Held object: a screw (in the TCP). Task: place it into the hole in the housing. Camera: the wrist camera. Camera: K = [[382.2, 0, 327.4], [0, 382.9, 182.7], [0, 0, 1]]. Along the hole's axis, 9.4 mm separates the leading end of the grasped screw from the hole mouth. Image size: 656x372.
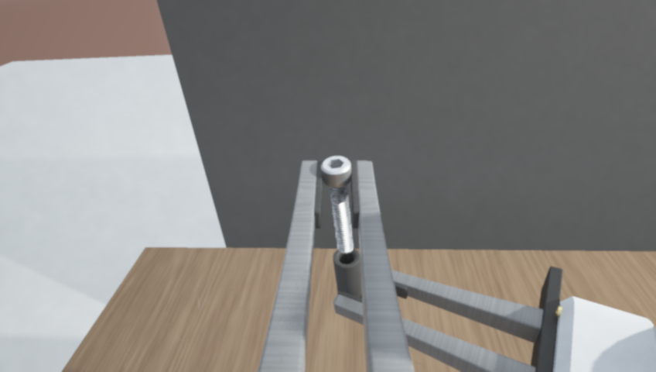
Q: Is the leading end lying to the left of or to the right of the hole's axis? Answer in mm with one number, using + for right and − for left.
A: 0.0
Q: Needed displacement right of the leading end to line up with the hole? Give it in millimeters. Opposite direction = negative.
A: 0.0
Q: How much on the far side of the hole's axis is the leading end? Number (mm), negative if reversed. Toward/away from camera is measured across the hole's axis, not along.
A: -2.1
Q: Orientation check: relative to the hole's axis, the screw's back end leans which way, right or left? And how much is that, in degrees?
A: 0°
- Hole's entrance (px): (346, 256)
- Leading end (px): (345, 247)
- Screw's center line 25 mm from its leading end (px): (341, 211)
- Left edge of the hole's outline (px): (338, 257)
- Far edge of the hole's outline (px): (345, 250)
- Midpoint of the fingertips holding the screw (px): (336, 167)
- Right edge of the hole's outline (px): (354, 255)
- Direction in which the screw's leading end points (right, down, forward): [0.11, 0.77, 0.63]
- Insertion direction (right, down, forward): [0.10, 0.77, 0.64]
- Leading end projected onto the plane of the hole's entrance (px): (346, 259)
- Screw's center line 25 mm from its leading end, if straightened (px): (341, 212)
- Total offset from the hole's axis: 2.1 mm
